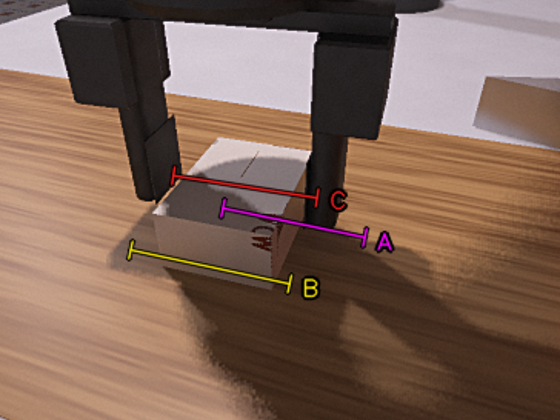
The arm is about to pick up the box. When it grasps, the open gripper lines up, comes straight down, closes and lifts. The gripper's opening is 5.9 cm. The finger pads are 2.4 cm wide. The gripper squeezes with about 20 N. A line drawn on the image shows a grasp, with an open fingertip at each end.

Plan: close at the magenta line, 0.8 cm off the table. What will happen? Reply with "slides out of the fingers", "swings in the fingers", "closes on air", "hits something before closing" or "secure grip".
hits something before closing
